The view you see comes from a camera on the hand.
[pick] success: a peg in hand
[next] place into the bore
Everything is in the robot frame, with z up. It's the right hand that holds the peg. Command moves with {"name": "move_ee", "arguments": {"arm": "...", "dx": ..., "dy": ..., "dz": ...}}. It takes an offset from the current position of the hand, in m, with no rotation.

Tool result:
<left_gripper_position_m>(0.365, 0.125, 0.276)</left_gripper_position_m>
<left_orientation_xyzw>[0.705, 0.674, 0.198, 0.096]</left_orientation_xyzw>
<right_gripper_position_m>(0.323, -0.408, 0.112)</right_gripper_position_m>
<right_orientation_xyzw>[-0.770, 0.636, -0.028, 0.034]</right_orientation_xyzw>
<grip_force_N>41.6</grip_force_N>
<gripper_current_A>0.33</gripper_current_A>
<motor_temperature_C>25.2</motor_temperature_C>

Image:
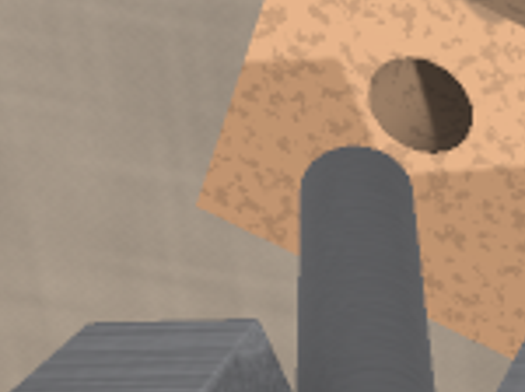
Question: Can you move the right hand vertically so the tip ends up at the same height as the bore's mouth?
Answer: {"name": "move_ee", "arguments": {"arm": "right", "dx": 0.000, "dy": 0.000, "dz": -0.011}}
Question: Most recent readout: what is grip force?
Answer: 41.6 N
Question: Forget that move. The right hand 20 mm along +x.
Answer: {"name": "move_ee", "arguments": {"arm": "right", "dx": 0.020, "dy": 0.000, "dz": 0.000}}
